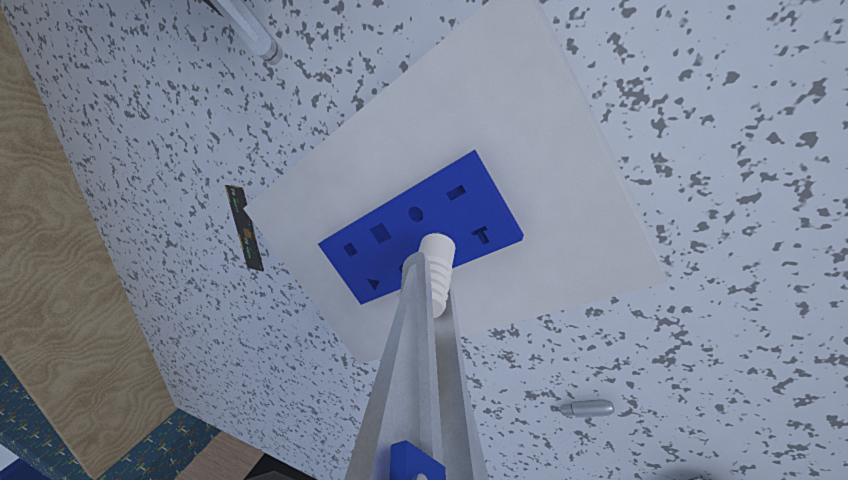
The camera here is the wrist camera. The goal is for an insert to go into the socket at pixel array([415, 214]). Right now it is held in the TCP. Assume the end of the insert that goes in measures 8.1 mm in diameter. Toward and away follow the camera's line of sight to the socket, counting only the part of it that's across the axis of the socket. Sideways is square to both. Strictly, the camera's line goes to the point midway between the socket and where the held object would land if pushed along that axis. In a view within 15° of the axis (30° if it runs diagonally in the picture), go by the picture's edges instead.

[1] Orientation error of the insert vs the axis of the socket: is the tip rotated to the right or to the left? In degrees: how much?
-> left, 18°
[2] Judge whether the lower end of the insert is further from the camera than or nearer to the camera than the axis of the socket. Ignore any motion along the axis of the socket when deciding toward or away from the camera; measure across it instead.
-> nearer
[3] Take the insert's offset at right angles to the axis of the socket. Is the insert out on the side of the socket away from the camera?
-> No
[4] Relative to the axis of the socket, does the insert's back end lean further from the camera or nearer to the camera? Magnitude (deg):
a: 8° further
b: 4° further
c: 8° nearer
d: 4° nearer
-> a
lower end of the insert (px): (440, 237)
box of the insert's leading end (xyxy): [432, 231, 447, 243]
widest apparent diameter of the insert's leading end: 16 px
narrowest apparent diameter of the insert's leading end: 11 px
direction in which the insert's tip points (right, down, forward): [0.20, -0.69, 0.70]
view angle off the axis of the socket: 32°
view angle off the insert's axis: 45°
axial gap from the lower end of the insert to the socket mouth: 23.9 mm
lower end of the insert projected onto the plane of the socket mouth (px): (454, 219)
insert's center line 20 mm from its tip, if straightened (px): (425, 256)
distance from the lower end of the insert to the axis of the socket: 23.4 mm
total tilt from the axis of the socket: 20°
